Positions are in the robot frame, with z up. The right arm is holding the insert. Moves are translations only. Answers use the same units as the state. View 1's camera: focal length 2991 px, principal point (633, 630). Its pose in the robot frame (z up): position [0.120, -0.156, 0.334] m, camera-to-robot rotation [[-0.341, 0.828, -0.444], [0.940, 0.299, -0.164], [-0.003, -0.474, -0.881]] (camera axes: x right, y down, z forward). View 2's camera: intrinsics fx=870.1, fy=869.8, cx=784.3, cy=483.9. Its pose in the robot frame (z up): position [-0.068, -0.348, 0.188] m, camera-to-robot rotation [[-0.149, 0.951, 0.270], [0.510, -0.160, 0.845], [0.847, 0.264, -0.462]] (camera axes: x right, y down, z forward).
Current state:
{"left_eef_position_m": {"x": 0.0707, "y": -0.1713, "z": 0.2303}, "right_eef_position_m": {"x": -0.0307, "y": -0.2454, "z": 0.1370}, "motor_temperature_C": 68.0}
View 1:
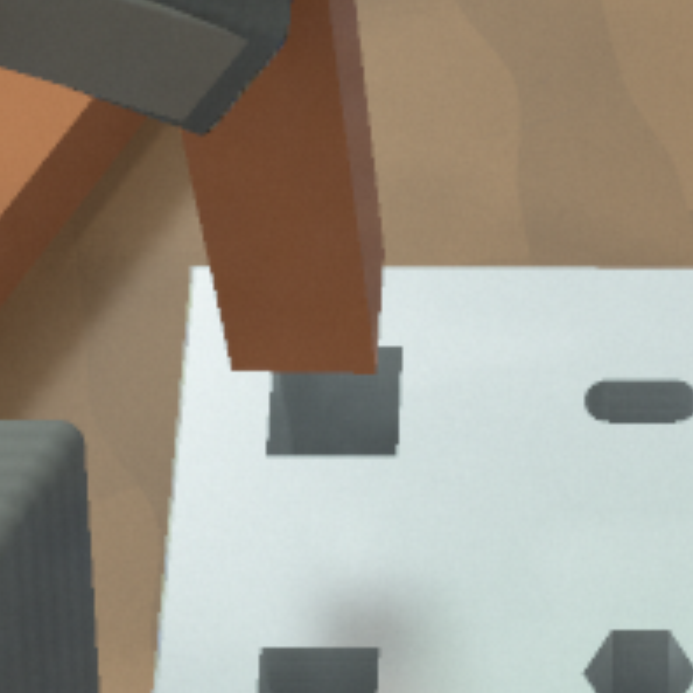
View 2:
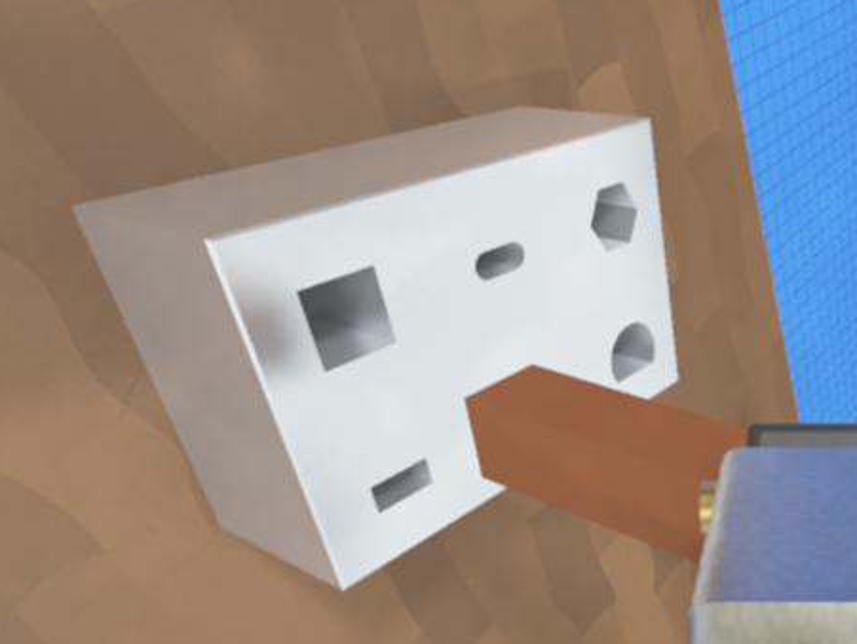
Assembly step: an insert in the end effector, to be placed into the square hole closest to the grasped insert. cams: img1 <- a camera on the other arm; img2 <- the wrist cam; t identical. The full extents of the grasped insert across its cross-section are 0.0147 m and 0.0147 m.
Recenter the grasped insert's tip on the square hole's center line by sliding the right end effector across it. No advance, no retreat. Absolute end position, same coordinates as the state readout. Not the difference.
{"x": -0.0414, "y": -0.2504, "z": 0.1370}
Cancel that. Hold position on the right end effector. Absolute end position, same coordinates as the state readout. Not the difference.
{"x": -0.0307, "y": -0.2454, "z": 0.1370}
